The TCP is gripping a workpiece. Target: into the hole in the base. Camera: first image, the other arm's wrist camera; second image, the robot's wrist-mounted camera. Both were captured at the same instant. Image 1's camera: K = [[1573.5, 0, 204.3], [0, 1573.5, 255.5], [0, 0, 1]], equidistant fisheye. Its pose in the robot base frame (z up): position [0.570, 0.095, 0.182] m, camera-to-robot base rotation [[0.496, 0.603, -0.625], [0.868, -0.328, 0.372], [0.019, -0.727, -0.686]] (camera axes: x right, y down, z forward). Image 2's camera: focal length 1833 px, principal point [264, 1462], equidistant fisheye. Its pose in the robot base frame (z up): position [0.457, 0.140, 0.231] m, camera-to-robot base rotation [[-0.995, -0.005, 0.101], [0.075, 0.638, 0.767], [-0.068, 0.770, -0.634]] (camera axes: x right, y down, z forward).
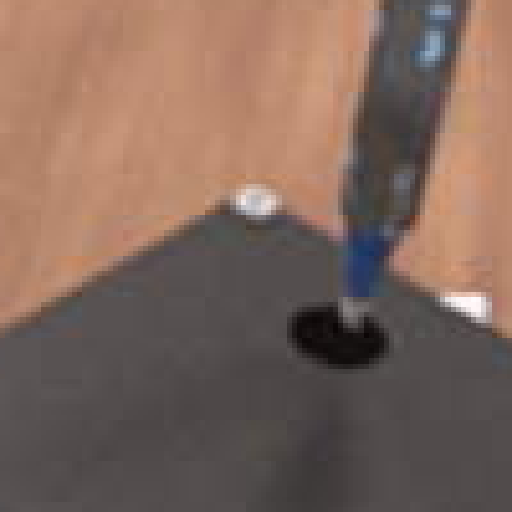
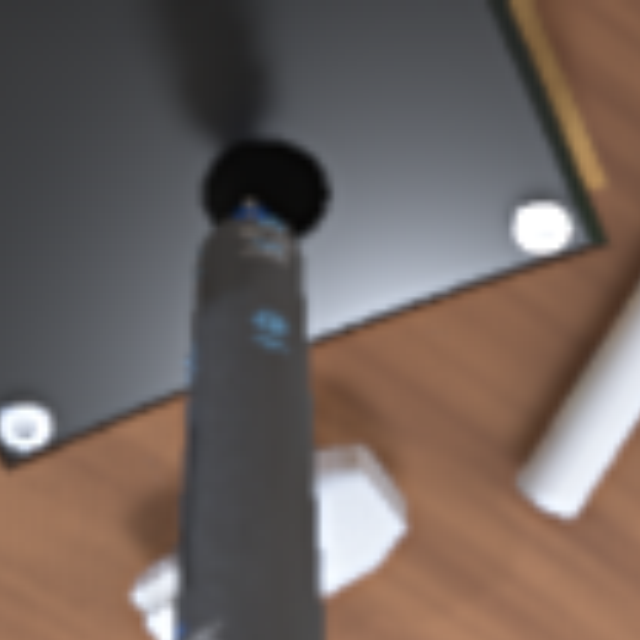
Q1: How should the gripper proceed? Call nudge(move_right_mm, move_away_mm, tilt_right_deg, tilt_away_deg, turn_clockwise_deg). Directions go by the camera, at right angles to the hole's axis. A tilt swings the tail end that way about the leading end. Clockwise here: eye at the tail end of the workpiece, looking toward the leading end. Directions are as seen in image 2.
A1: nudge(1.4, -0.3, 0, 0, 0)
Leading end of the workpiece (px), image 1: [351, 322]
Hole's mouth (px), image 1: [337, 336]
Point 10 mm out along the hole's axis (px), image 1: [354, 266]
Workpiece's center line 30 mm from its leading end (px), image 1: [404, 93]
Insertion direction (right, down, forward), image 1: [-0.13, 0.81, 0.58]
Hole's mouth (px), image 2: [265, 193]
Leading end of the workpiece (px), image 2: [250, 207]
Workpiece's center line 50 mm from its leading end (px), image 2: [249, 440]
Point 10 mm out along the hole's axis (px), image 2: [266, 229]
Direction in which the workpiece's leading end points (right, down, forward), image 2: [-0.01, -0.86, 0.50]
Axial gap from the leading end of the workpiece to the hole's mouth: 3.0 mm
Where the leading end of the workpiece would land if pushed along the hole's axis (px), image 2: [250, 197]
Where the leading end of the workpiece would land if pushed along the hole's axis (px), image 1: [346, 343]

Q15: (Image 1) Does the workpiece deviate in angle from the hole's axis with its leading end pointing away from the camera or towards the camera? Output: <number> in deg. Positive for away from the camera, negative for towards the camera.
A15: 0
